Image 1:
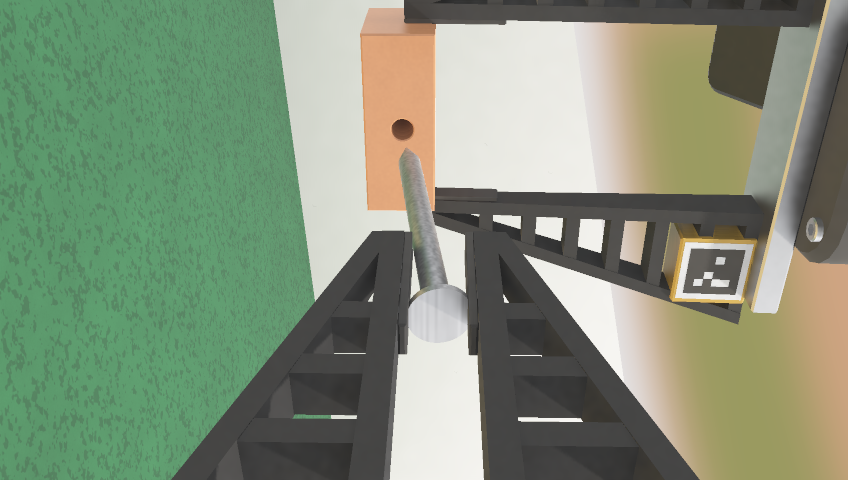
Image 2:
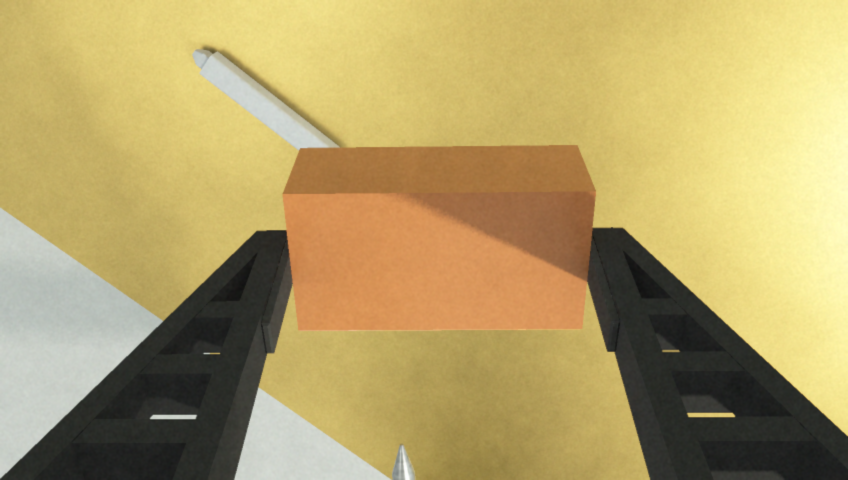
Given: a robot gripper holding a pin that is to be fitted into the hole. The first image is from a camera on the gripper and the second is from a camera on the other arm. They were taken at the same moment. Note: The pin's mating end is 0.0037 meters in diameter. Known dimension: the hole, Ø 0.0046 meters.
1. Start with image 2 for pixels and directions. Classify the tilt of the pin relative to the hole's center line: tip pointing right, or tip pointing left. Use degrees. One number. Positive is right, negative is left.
-1
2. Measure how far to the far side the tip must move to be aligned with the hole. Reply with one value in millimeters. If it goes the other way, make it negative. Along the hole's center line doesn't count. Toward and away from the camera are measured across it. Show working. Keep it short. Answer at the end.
Image 2: tip at (401, 444), hole at (442, 303)
Image 1: tip at (406, 149), hole at (402, 130)
Let g be the gap along the axis, d the offset away from image 2's camera, and s the offset to the right in image 2
s ≈ -6.7 mm
In image 2 it looks 22.2 mm out along the axis: 0.83 g - 0.56 d - 0.02 s = 22.2
In image 1 it looks 1.1 mm across the axis (right is positive): -1.0 d + 0.1 s = 1.1
Solving: g = 25.4 mm, d = -1.8 mm
Final answer: 1.8
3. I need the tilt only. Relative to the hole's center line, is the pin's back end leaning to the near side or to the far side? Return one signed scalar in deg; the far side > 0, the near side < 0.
-7
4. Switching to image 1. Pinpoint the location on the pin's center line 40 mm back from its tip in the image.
(432, 277)
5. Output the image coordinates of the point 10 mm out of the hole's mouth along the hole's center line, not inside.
(400, 149)
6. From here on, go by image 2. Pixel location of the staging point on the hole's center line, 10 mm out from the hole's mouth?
(442, 358)
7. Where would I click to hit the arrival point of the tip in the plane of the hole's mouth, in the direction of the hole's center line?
(396, 312)
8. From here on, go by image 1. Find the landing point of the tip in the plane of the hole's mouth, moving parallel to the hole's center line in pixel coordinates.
(411, 99)
